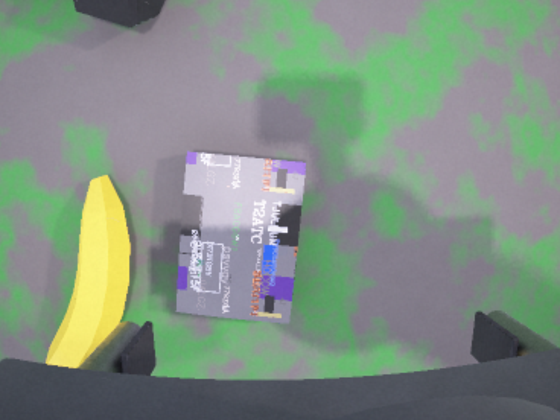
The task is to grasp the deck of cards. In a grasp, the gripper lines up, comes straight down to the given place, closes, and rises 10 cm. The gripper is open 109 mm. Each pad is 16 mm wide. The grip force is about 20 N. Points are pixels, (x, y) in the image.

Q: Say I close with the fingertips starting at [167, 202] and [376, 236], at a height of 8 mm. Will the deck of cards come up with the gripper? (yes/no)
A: yes
